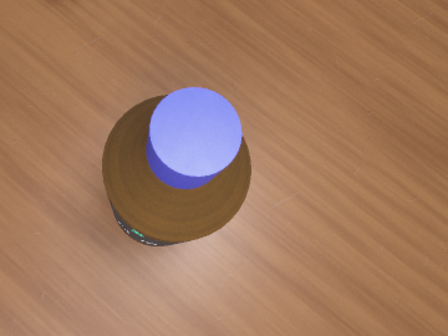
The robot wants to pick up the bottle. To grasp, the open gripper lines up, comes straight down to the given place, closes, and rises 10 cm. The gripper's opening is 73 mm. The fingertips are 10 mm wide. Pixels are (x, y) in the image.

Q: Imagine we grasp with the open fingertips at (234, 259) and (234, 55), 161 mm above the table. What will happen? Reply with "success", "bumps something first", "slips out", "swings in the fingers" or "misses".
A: slips out
